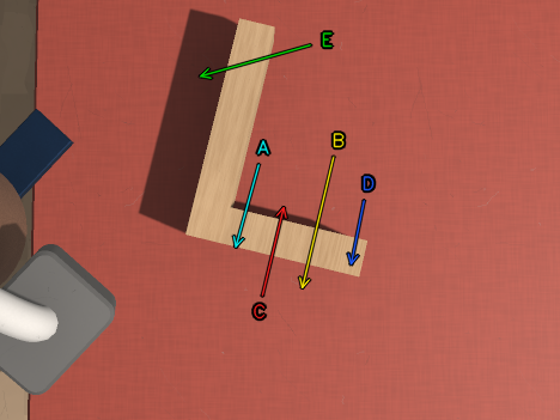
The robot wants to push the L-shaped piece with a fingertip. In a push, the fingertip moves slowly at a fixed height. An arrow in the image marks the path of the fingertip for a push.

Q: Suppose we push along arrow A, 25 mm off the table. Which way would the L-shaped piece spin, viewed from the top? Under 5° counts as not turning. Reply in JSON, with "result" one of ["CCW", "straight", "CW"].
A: {"result": "straight"}
